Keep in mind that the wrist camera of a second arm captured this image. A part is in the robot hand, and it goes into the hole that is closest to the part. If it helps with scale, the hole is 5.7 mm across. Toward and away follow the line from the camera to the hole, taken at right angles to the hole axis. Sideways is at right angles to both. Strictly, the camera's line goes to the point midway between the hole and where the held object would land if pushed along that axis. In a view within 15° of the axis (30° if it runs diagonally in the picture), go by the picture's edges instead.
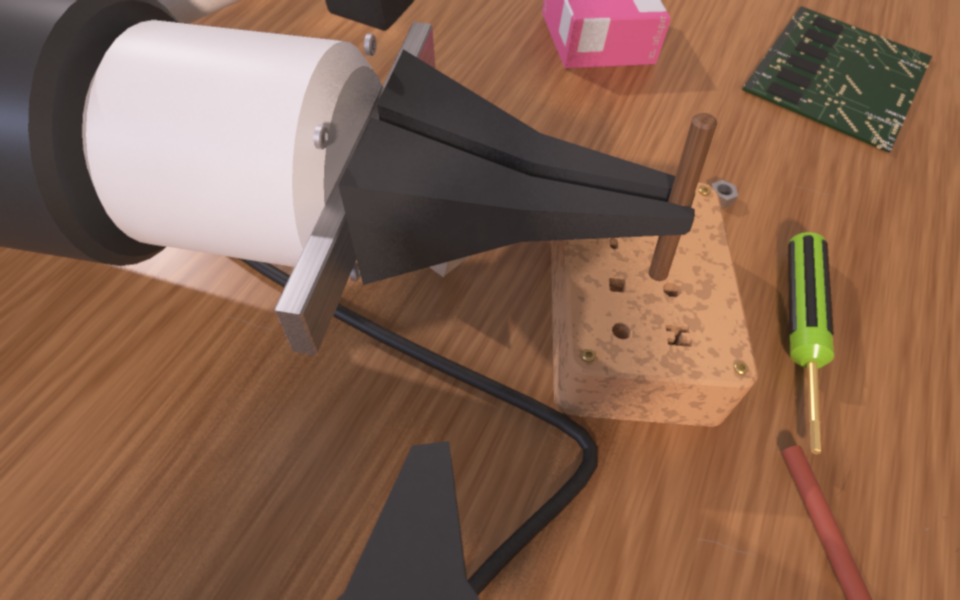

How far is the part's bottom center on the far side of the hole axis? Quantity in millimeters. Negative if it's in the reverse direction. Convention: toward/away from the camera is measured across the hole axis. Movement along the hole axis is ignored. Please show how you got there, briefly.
Bottom at (657, 275), hole at (621, 331)
Gap along the axis ≈ 25.0 mm
Pushed straight in, it lands at (633, 328)
Its miss has a component of 7.4 px away from the camera
Scale that way ≈ 2.73 px/mm
Offset = 7.4 / 2.73 = 2.7 mm
So: 2.7
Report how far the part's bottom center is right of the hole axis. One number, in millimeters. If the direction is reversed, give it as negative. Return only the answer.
2.6
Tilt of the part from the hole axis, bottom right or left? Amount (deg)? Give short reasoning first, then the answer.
Bottom at (657, 275)
50 mm back along its center line: (704, 122)
If it were straight, that would be at (727, 125)
The difference has a component of 22.5 px left
At about 5.0 px/mm, that's 22.5 / 5.0 = 4.5 mm
Its top leans asin(4.5 / 50) = 5° that way, so its bottom points right
So: right, 5°
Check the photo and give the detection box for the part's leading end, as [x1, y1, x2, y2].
[650, 270, 664, 280]
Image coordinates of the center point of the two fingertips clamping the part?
(693, 208)
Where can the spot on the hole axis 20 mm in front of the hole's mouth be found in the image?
(639, 290)
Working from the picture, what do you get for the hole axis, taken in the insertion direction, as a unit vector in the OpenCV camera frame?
[-0.08, 0.59, 0.81]
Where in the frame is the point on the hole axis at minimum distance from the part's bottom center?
(645, 278)
